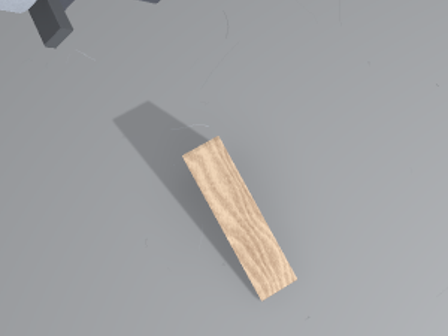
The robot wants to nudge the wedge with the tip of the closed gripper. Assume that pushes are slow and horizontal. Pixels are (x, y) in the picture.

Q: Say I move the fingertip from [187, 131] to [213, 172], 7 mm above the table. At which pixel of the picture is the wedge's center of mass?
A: [230, 201]

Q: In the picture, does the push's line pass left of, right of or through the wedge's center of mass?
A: Through it

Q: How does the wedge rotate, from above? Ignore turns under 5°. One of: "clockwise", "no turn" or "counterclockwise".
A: no turn
